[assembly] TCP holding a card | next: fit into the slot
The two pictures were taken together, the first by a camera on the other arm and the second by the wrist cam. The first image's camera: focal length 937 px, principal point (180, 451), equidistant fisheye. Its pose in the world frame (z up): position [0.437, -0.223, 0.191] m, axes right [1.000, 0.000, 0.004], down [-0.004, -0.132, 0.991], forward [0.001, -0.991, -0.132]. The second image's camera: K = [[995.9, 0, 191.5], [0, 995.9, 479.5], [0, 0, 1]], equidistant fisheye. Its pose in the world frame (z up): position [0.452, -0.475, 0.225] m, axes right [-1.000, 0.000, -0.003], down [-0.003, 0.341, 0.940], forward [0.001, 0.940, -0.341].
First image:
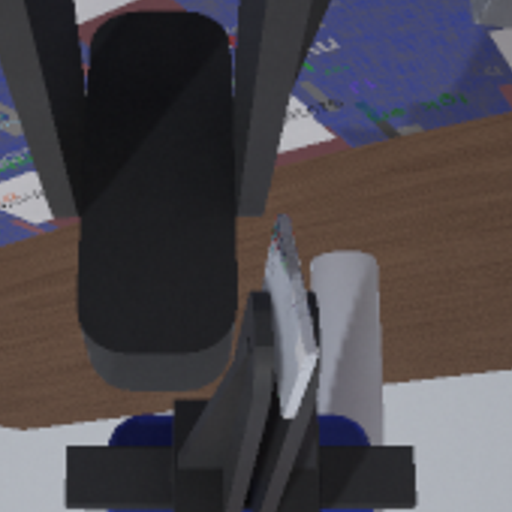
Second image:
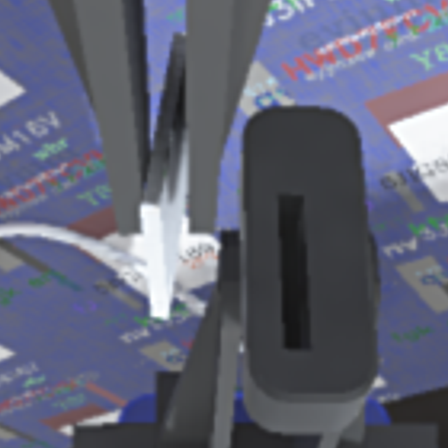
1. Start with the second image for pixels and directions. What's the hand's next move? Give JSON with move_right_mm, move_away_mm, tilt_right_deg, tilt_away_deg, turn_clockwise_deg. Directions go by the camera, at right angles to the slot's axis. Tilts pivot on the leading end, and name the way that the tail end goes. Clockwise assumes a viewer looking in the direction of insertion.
{"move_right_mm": 17.8, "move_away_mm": 1.9, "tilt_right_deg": 0, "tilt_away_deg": 1, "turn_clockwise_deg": -8}

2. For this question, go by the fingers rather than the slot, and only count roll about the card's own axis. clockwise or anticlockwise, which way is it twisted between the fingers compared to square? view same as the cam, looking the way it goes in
clockwise

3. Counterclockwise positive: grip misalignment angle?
-8°
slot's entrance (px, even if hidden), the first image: (178, 252)
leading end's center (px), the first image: (296, 282)
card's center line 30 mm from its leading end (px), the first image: (278, 352)
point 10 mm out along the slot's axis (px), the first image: (178, 281)
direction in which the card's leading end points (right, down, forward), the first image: [0.00, -0.25, -0.97]
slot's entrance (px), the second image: (294, 269)
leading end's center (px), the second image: (173, 240)
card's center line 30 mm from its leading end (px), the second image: (167, 123)
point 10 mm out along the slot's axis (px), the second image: (300, 238)
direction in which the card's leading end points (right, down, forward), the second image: [0.00, 0.22, 0.98]
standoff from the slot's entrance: 9.6 mm
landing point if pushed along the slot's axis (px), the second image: (174, 269)
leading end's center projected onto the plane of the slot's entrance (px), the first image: (304, 254)
